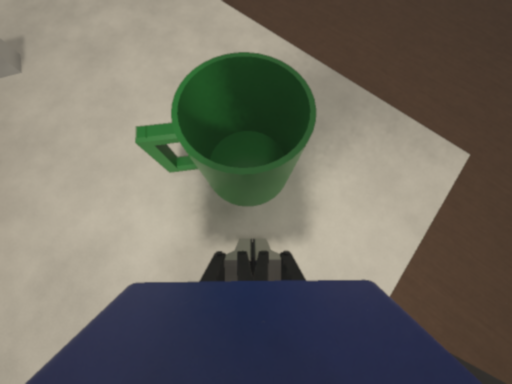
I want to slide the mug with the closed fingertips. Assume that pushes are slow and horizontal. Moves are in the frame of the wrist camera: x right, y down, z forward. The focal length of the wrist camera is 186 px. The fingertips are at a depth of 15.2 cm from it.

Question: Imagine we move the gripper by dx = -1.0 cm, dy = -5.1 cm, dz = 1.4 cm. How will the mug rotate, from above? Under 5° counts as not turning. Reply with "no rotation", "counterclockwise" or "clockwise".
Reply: no rotation

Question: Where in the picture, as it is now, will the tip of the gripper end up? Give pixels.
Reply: (242, 187)

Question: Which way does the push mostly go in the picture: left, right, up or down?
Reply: up
